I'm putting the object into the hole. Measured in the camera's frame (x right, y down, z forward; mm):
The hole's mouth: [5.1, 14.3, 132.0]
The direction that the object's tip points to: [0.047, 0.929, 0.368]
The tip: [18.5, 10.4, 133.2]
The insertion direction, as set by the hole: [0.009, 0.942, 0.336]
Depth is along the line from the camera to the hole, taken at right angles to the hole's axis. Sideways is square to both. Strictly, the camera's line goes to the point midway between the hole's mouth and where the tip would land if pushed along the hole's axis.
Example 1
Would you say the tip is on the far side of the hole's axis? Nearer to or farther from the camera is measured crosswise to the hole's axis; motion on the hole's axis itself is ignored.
Yes
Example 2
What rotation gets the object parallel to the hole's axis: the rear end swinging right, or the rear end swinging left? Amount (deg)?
Right, 2°
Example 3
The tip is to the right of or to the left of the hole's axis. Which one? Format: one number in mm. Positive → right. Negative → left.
13.2
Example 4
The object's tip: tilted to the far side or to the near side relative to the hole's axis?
Far side
